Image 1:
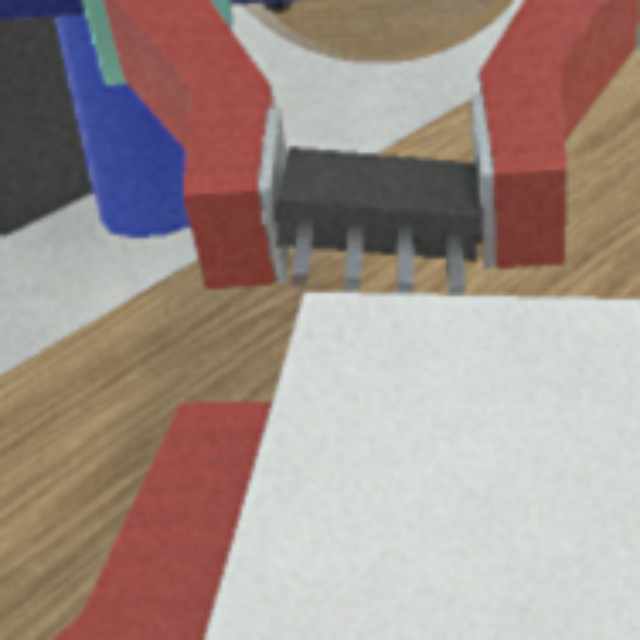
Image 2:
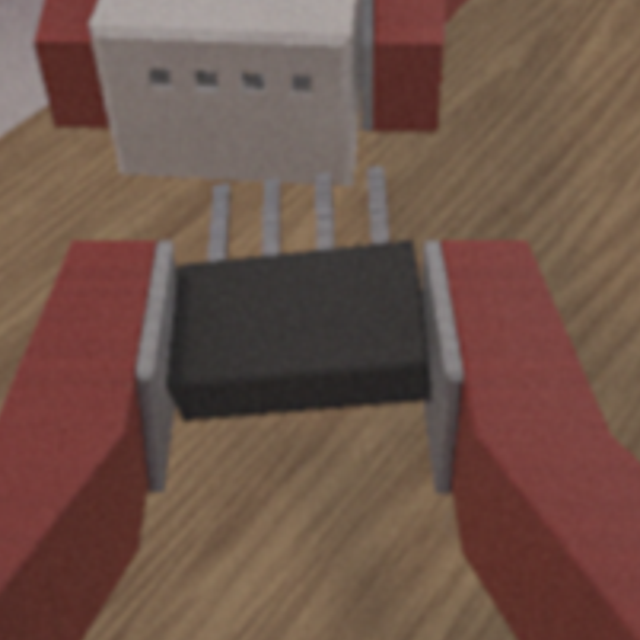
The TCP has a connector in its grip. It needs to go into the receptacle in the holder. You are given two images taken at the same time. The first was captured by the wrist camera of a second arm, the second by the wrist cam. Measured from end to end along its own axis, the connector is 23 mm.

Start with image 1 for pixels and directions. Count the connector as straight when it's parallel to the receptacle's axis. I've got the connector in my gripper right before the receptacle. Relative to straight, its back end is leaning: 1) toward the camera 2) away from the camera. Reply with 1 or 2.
2

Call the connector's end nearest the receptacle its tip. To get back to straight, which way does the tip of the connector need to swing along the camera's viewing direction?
Away from the camera

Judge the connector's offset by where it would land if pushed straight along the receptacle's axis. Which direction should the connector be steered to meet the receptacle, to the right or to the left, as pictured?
It should be steered to the right.

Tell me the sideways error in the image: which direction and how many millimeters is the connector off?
Left, 8.3 mm

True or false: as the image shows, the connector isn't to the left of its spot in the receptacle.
False

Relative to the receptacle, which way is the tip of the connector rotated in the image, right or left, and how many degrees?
Right, 5.6 degrees

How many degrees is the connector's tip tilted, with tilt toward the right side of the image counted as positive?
5.6°

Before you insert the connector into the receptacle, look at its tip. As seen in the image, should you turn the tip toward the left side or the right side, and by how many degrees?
The left side, 5.6 degrees

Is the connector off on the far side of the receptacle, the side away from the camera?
Yes

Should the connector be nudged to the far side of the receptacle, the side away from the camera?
No
